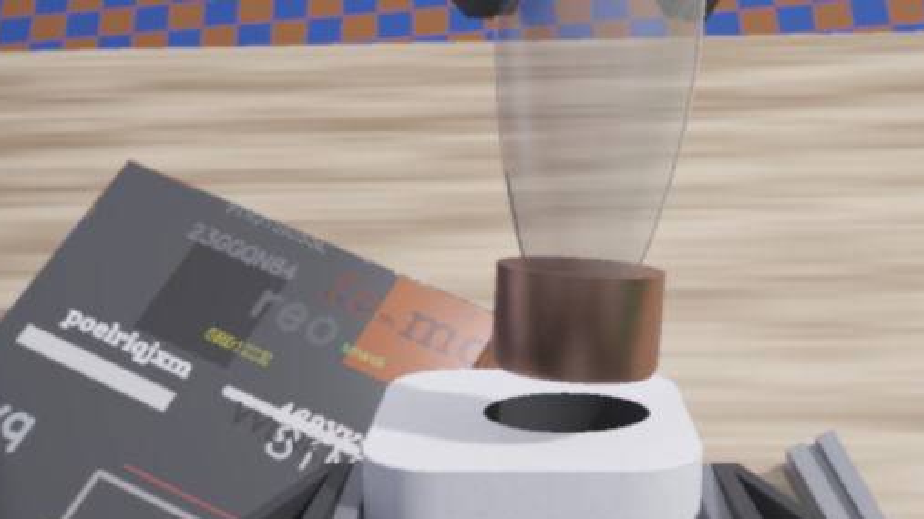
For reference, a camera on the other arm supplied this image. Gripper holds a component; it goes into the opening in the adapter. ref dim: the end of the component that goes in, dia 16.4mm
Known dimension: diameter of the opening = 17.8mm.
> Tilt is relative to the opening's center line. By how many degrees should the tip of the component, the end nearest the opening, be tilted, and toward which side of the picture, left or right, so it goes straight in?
4° to the right
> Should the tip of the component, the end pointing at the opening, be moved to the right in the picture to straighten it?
Yes
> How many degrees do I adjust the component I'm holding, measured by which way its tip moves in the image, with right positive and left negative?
4°
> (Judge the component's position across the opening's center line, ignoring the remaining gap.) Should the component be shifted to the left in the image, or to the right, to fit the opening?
It should be shifted to the left.
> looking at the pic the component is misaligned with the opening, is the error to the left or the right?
to the right
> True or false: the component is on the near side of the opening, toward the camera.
True
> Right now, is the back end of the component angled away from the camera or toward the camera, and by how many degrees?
Away from the camera, 2 degrees
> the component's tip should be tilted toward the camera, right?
no
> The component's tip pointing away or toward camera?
toward
